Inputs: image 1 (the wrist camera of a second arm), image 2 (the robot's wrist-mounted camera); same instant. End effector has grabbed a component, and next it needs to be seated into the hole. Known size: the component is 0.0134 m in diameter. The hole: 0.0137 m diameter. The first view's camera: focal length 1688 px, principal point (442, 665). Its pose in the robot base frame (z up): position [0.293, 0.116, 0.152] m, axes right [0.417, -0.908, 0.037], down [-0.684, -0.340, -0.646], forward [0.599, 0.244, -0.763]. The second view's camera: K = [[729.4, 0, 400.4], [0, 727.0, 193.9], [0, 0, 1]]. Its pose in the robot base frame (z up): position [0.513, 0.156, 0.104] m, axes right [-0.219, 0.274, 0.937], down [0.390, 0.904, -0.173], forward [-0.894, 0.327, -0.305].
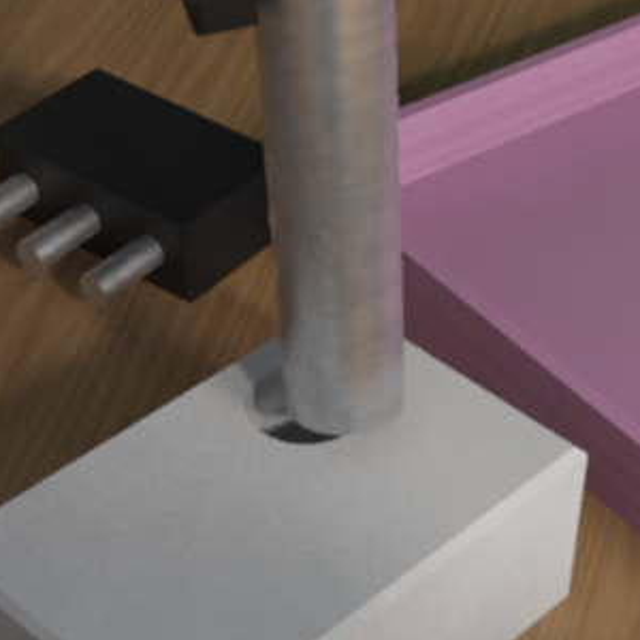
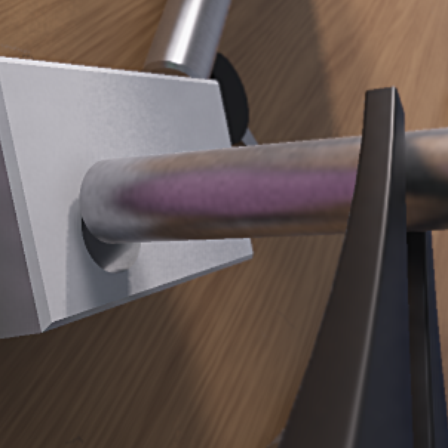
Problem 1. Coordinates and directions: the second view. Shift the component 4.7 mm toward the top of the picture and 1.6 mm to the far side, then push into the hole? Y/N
No. That move goes the wrong way. Swing the component's tail end 6 degrees toward the top of the picture and 3 degrees to the far side, pivoting on its tip. Shift the component 4.7 mm toward the bottom of the picture and 1.6 mm to the far side. Then guide it straight in.
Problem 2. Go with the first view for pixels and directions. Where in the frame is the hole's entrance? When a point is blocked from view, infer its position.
(306, 403)
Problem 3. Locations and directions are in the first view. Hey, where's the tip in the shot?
(345, 400)
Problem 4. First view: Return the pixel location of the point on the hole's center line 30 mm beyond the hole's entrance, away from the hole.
(298, 173)
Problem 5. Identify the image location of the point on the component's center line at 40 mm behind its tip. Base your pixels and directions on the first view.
(326, 48)
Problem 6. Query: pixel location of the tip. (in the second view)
(111, 201)
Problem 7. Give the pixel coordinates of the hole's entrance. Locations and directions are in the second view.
(113, 230)
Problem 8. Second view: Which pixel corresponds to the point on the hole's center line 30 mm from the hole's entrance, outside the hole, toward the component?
(278, 198)
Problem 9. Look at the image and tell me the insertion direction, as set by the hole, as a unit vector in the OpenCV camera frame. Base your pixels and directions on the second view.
[-0.94, 0.17, 0.30]
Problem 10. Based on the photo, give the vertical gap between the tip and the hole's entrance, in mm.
2.3 mm
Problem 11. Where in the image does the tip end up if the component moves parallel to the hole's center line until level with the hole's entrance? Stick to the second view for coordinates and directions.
(99, 203)
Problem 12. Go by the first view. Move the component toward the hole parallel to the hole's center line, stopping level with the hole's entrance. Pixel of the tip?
(345, 416)
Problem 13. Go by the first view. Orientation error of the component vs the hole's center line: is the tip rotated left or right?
Right
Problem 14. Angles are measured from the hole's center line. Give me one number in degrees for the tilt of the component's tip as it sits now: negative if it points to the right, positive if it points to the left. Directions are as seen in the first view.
-2°
